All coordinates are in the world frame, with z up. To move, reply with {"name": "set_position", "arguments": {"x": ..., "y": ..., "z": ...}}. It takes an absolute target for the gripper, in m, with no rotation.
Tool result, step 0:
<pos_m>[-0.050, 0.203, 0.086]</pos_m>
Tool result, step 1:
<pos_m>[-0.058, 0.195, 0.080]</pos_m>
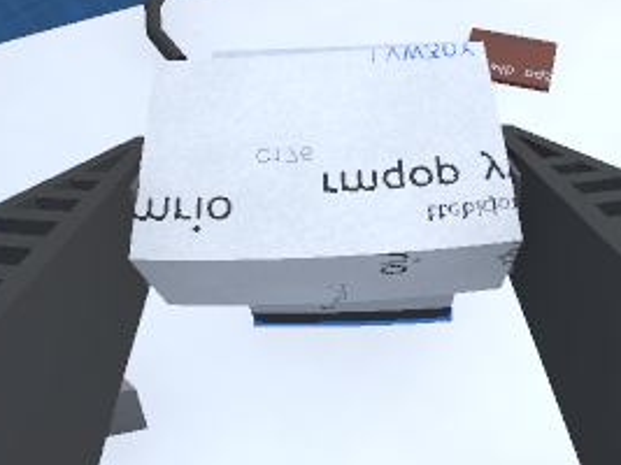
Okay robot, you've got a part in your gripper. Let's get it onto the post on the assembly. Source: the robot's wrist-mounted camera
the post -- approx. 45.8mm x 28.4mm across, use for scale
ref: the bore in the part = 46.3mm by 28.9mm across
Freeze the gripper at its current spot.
{"name": "set_position", "arguments": {"x": -0.058, "y": 0.195, "z": 0.080}}
